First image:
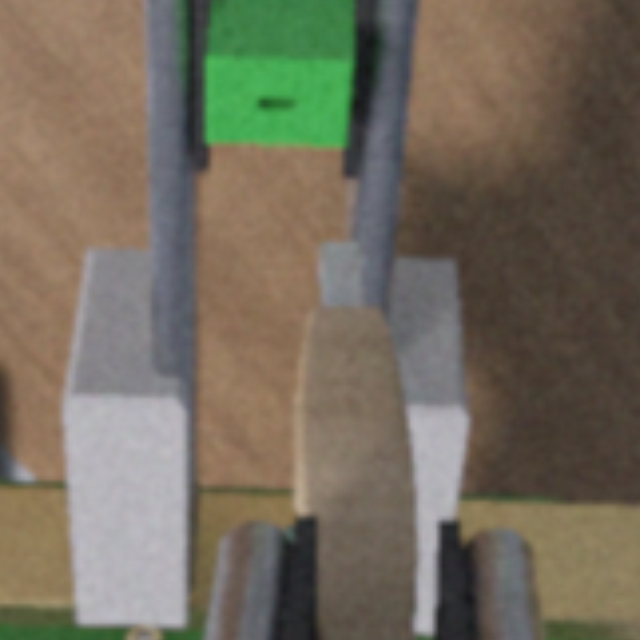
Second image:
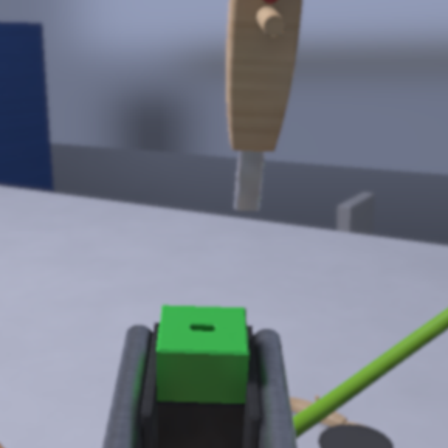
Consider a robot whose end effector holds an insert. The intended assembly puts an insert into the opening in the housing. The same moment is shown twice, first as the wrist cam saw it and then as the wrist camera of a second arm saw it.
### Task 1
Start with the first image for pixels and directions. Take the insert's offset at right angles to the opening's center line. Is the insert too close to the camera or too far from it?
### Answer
Too close

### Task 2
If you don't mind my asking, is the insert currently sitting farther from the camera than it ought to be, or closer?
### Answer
closer

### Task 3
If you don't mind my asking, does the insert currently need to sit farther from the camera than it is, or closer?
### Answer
farther

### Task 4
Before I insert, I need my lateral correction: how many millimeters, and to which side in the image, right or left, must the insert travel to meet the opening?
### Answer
7 mm, left

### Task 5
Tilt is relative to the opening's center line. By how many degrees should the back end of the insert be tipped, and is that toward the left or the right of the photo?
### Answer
2.1°, toward the left.

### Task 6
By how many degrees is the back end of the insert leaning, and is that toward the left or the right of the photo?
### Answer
2.1°, toward the right.

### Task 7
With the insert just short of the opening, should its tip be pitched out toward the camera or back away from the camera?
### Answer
Out toward the camera

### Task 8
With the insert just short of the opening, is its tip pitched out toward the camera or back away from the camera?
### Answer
Back away from the camera
